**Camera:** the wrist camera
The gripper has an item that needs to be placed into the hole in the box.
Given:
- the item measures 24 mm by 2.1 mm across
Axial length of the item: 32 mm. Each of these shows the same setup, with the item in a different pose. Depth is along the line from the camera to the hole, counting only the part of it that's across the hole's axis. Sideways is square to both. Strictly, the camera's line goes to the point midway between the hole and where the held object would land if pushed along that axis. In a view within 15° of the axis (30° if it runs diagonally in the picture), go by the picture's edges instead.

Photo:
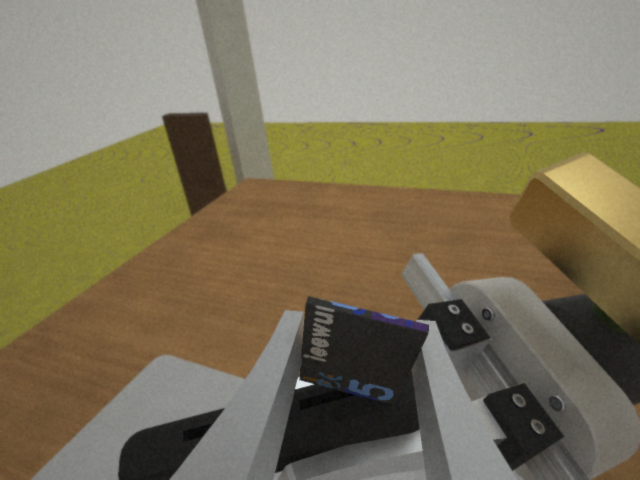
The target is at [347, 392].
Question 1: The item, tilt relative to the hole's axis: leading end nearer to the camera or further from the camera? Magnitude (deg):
1 deg nearer

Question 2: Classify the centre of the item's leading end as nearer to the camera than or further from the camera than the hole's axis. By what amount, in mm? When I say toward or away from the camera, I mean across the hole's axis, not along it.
0.0 mm

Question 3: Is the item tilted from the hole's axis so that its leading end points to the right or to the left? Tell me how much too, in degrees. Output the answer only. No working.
6 deg left

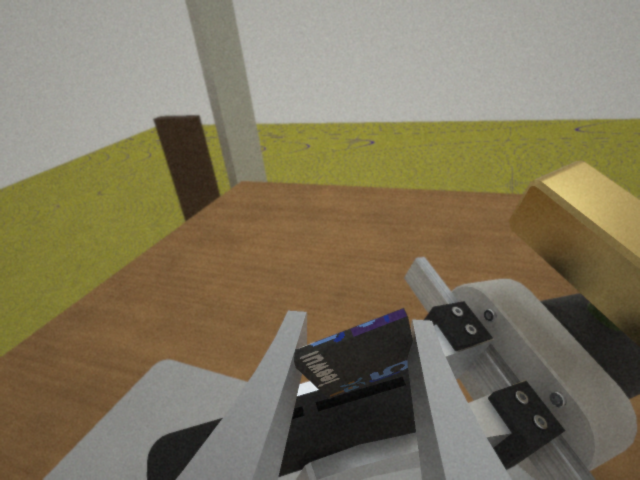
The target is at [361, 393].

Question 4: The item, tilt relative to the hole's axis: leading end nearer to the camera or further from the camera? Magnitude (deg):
13 deg further

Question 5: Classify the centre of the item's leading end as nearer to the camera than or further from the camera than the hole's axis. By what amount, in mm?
1.3 mm further

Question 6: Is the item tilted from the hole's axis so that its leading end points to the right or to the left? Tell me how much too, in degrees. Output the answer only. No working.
10 deg right

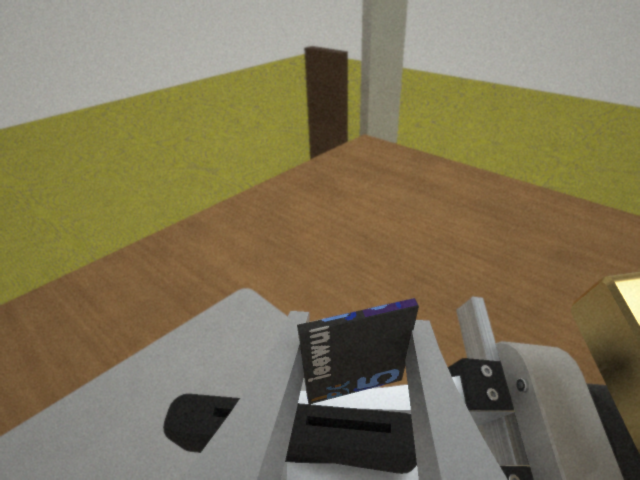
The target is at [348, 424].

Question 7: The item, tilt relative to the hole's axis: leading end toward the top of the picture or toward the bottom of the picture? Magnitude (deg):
7 deg down

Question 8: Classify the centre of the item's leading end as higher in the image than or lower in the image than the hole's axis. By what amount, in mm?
2.6 mm higher

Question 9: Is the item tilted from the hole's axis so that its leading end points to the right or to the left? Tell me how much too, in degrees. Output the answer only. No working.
1 deg left

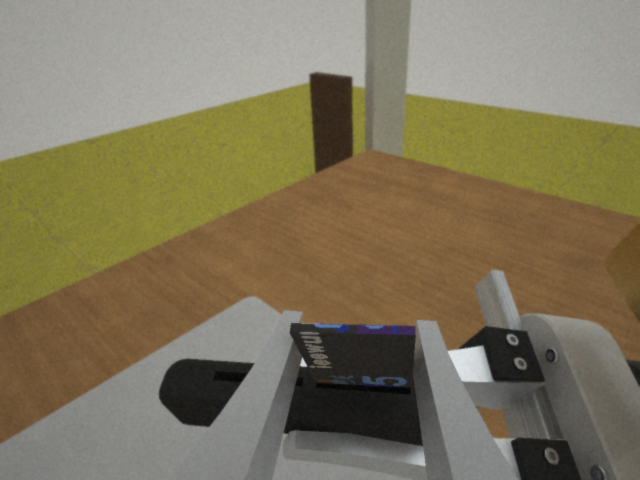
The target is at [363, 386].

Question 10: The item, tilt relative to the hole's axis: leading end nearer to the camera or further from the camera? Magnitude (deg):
6 deg further

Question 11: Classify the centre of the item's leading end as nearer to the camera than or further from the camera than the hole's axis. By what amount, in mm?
0.0 mm

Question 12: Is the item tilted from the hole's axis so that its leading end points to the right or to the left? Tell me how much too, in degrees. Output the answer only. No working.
4 deg right

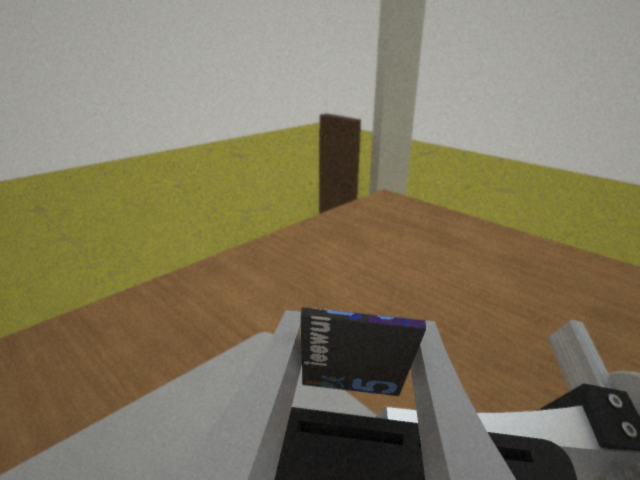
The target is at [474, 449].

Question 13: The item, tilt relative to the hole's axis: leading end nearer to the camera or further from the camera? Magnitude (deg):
3 deg further

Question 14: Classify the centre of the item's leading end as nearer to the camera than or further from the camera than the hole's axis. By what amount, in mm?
3.0 mm further

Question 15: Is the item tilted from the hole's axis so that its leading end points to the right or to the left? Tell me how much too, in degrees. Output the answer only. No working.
4 deg left

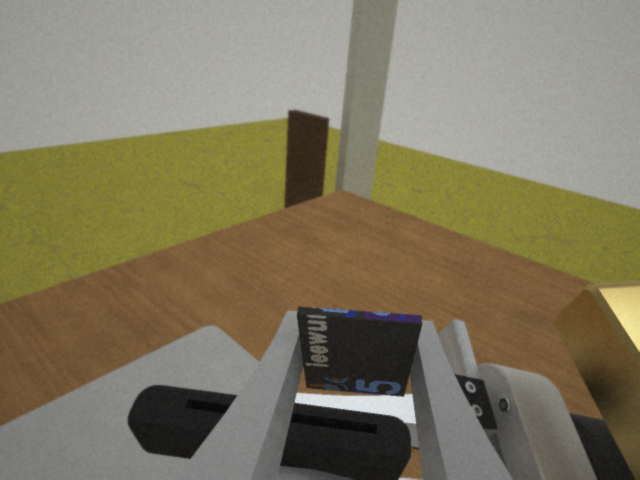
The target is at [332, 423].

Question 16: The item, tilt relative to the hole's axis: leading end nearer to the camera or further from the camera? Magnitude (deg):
3 deg further

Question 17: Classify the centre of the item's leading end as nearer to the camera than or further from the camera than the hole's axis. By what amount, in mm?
3.0 mm further

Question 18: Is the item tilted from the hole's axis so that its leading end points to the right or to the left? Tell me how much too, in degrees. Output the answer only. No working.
5 deg right

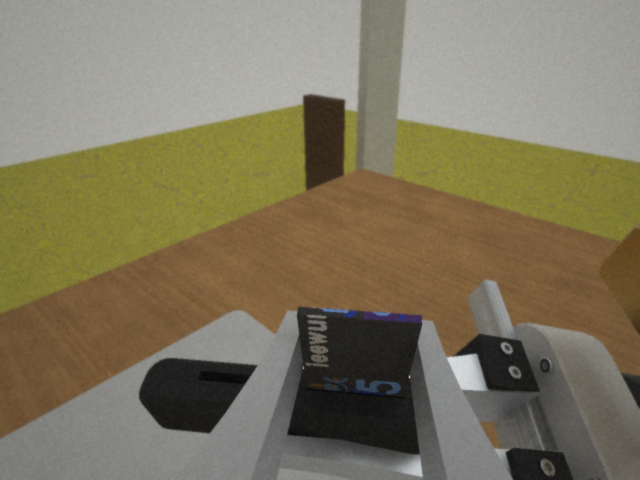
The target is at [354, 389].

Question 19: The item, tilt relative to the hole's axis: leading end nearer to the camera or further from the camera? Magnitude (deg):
0 deg

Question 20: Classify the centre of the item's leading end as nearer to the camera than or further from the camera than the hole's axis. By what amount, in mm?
0.0 mm

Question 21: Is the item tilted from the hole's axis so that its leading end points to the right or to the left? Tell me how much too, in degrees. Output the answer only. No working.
0 deg

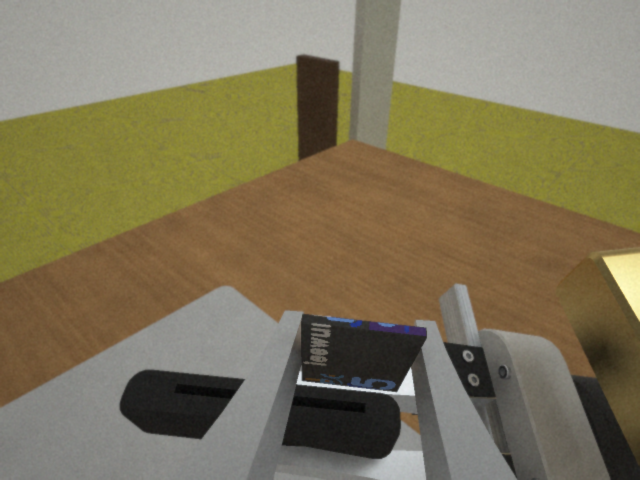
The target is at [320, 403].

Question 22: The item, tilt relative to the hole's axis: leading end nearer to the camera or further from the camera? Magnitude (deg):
1 deg further

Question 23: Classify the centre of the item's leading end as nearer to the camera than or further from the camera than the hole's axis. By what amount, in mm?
2.1 mm further

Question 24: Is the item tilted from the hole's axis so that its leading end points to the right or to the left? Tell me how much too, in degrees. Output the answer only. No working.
3 deg left
